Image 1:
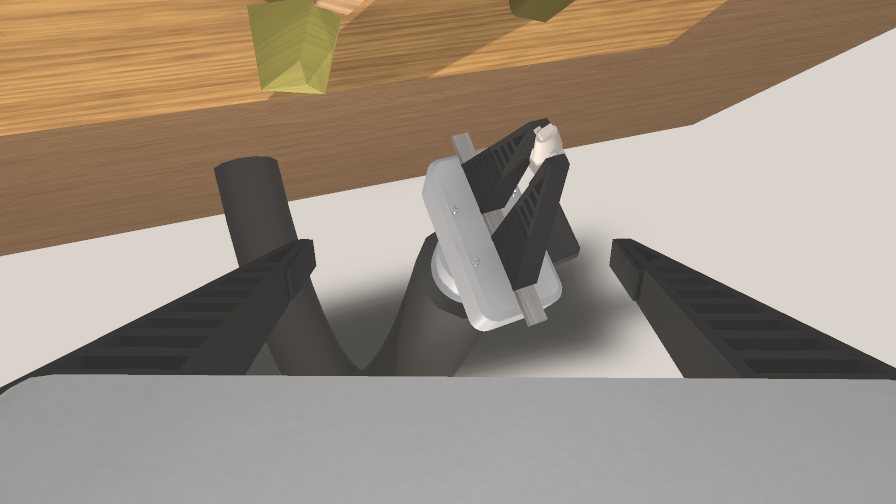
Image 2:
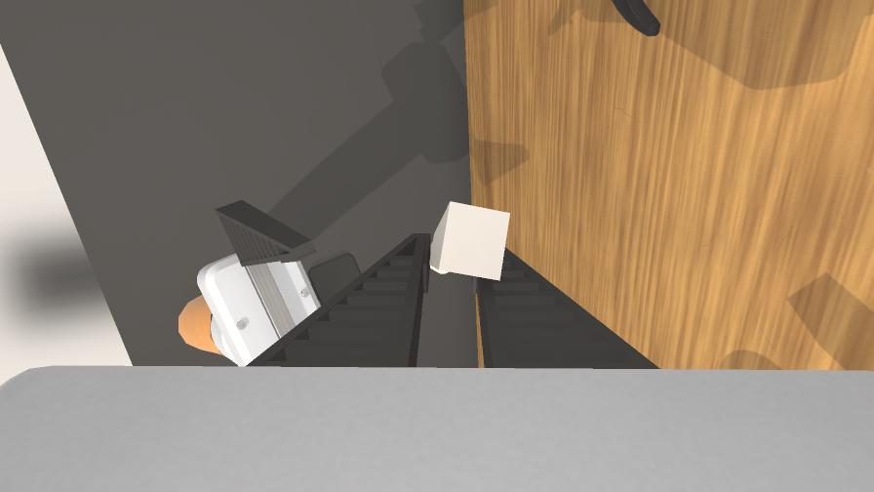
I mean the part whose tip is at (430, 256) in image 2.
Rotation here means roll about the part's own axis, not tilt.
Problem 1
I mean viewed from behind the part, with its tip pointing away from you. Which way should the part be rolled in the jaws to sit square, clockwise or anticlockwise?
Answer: Anticlockwise
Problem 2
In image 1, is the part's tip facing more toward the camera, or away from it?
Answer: Toward
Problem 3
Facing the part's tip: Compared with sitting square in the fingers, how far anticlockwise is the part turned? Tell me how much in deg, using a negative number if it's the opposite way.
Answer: +10
